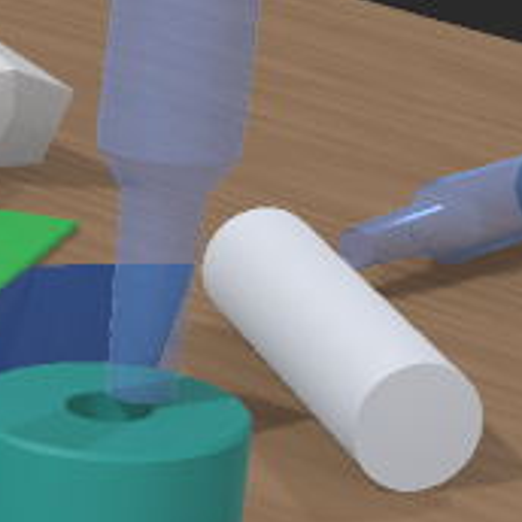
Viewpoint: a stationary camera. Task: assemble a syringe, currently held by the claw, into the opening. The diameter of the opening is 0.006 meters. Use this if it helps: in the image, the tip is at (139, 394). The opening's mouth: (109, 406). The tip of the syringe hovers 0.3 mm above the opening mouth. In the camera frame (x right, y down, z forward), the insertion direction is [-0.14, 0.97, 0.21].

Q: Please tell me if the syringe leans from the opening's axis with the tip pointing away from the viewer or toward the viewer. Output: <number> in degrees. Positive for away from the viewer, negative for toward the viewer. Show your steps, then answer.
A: Tip at (139, 394)
20 mm back along its center line: (173, 108)
If it were straight, that would be at (167, 110)
The difference has a component of 3.1 px away from the viewer
At about 3.69 px/mm, that's 3.1 / 3.69 = 0.8 mm
Its rear end leans asin(0.8 / 20) = 2° that way, so its tip points toward the viewer
So: -2
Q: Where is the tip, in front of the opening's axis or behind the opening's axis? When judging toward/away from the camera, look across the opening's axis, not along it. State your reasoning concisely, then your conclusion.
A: Tip at (139, 394), opening at (109, 406)
Gap along the axis ≈ 0.3 mm
Pushed straight in, it lands at (139, 397)
Its miss has a component of 11.3 px away from the viewer
Scale that way ≈ 4.91 px/mm
Offset = 11.3 / 4.91 = 2.3 mm
So: behind
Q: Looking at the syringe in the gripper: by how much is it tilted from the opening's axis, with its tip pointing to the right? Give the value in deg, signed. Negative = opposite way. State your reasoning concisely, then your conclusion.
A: Tip at (139, 394)
20 mm back along its center line: (173, 108)
If it were straight, that would be at (167, 110)
The difference has a component of 5.6 px to the right
At about 15.3 px/mm, that's 5.6 / 15.3 = 0.4 mm
Its rear end leans asin(0.4 / 20) = 1° that way, so its tip points to the left
So: -1
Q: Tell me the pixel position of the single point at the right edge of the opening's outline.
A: (154, 410)
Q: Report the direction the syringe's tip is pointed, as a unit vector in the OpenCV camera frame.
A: [-0.15, 0.97, 0.17]
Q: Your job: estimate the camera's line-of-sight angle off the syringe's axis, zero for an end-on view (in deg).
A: 73
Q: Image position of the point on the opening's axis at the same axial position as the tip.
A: (110, 403)
